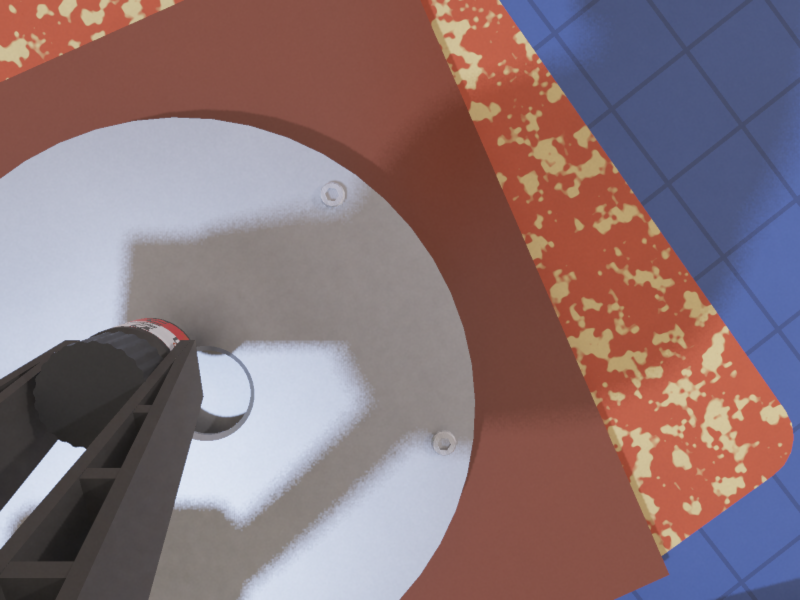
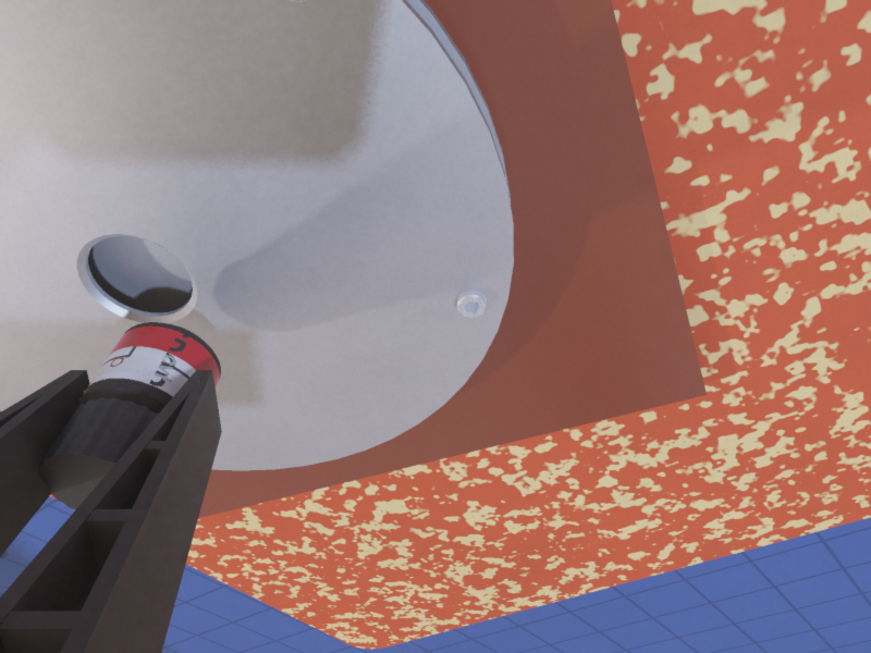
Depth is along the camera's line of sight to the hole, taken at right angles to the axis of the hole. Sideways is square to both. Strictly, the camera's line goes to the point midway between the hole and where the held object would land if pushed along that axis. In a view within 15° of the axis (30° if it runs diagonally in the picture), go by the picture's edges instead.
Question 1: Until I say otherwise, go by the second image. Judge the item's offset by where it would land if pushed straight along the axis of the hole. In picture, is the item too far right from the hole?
Yes

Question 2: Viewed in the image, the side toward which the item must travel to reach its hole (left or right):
Left

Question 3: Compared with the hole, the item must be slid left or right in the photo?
Left

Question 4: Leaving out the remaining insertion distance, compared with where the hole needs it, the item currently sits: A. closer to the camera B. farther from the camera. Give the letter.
B

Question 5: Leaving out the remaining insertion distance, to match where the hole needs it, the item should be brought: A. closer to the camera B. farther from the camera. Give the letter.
A

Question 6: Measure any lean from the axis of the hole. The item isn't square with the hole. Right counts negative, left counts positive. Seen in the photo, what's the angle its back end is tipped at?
4°

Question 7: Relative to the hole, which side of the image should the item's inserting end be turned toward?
Left
